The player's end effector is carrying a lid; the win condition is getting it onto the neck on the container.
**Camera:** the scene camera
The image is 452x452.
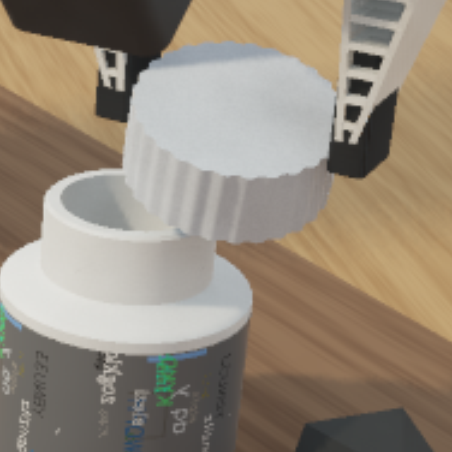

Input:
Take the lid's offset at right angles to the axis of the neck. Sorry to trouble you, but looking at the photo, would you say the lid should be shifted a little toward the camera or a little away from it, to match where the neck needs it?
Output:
away
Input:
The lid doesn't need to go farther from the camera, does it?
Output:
Yes, it does.
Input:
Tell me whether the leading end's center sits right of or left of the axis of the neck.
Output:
Right
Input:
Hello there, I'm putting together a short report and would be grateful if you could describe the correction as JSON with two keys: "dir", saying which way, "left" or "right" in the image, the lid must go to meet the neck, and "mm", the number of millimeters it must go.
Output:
{"dir": "left", "mm": 22.0}
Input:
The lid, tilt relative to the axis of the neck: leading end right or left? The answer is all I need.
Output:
Left
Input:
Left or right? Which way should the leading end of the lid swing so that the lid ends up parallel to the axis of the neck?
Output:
Right
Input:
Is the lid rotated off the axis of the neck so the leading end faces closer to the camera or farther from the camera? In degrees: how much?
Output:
18.9° farther
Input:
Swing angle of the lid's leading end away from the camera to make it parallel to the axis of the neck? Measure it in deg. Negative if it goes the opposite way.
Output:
-18.9
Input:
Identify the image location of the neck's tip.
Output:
(131, 201)
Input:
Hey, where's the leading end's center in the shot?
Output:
(225, 171)
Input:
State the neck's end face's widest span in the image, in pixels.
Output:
168
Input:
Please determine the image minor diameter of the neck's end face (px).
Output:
66
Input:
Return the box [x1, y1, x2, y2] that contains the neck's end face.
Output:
[48, 169, 216, 236]
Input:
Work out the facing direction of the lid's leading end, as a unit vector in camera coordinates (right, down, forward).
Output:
[-0.01, 0.72, 0.70]
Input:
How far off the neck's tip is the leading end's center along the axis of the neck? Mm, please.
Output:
11.5 mm
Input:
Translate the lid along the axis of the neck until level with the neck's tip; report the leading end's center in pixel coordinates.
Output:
(221, 214)
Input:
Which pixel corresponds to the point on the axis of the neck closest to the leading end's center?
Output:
(135, 159)
